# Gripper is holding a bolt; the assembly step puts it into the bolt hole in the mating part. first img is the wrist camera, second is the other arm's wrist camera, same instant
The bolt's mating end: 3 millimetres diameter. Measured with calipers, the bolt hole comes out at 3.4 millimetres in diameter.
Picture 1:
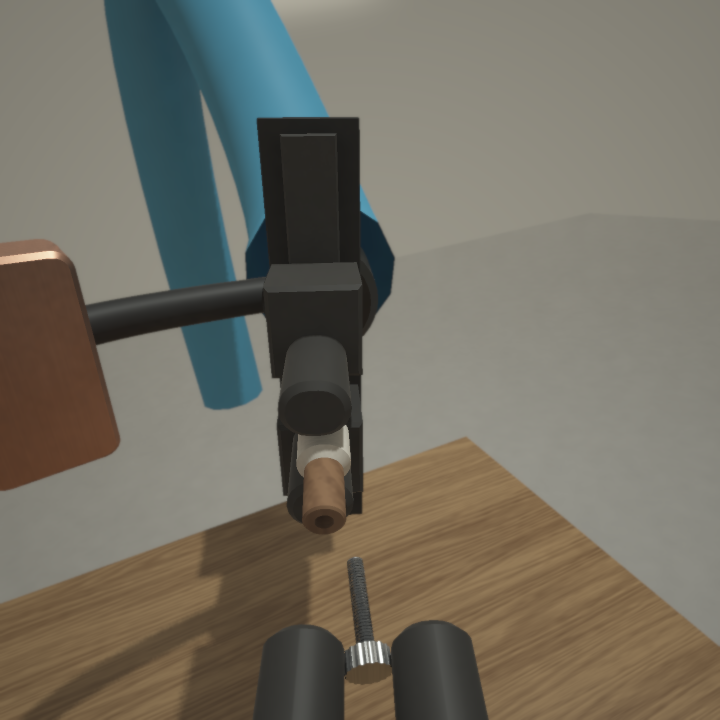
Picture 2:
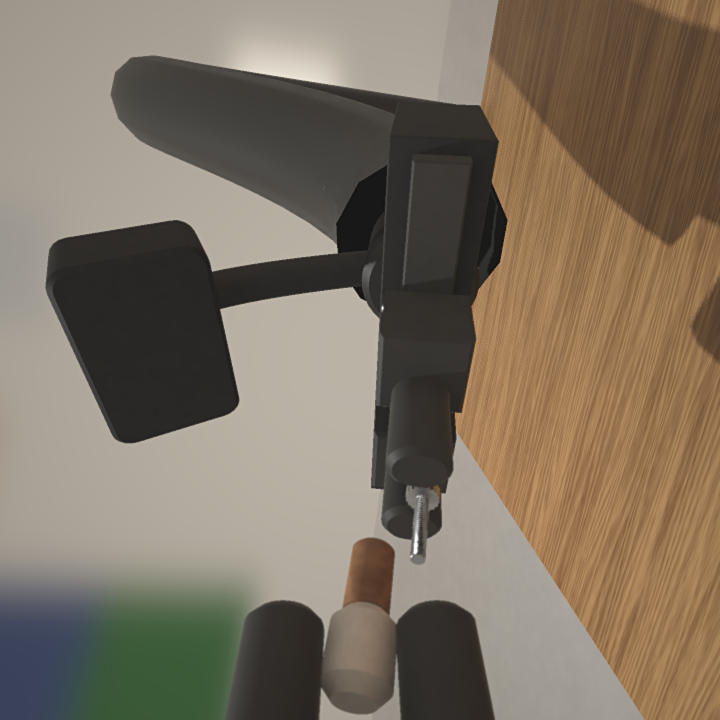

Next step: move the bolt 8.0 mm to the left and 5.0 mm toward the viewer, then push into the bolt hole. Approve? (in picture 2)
Not yet. Swing the bolt's back end 3° toward the viewer, pivoting on its leading end. Then make that move, and slide it straight in.
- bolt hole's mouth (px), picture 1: (324, 522)
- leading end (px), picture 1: (354, 561)
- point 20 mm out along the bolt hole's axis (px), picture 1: (325, 643)
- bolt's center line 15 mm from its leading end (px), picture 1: (366, 651)
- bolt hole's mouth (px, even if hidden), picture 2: (373, 549)
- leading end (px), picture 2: (417, 559)
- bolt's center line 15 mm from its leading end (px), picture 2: (422, 499)
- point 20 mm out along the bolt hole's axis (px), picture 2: (384, 467)
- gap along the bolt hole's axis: 2.5 mm
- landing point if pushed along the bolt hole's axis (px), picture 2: (417, 572)
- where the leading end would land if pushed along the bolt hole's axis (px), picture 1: (354, 549)
